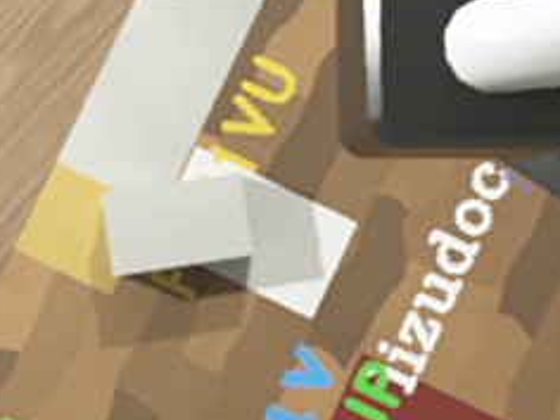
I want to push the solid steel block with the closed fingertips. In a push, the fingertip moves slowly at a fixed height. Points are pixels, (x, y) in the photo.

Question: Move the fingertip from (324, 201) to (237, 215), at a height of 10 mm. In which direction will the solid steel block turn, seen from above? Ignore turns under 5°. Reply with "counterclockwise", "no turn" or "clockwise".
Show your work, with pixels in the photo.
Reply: In the photo, it goes mostly left.
The center of mass is at (177, 224).
The push's line passes through the center of mass.
Pushing left, through the center of mass, slides it with almost no turn.
Answer: no turn
